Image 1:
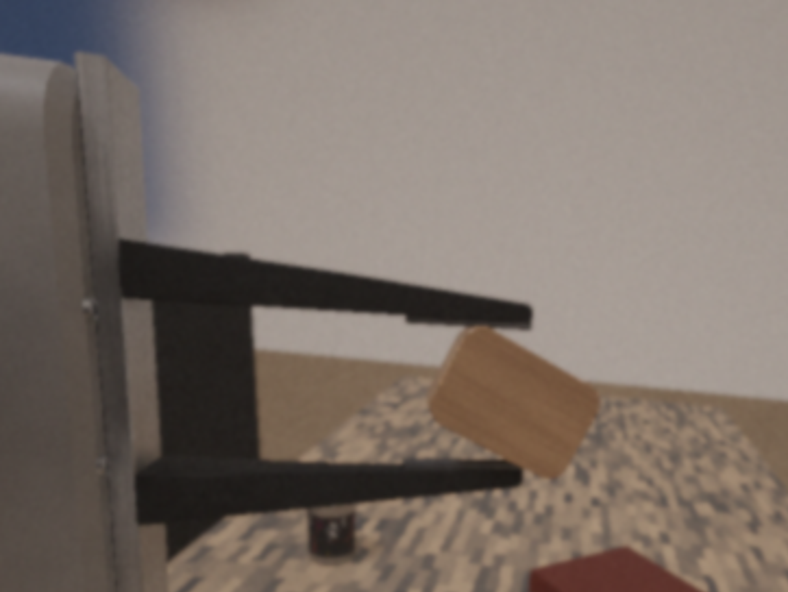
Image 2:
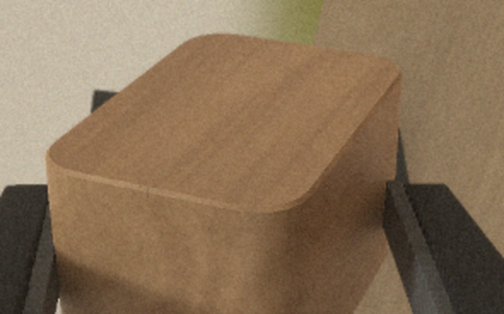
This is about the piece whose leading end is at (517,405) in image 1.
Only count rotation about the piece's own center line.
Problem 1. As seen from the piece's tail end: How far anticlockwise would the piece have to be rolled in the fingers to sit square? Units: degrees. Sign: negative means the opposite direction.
-26
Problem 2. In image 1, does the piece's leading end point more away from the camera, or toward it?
toward
